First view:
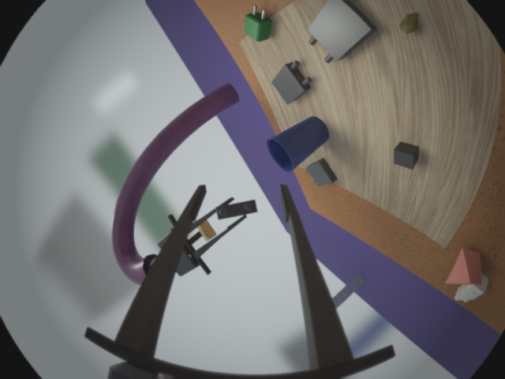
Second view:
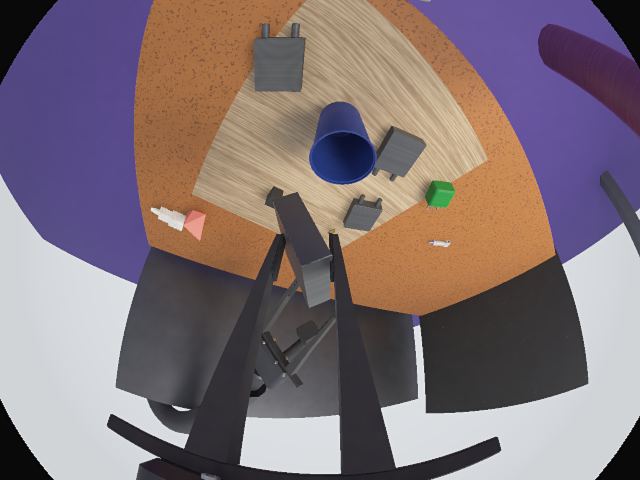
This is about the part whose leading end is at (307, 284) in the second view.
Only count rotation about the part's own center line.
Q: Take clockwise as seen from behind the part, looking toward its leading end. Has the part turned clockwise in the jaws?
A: no
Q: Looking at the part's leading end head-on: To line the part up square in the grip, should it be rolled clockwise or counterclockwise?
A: counterclockwise
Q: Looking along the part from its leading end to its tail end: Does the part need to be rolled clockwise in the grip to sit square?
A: no
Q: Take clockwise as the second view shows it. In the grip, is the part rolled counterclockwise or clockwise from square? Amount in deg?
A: counterclockwise, 24°
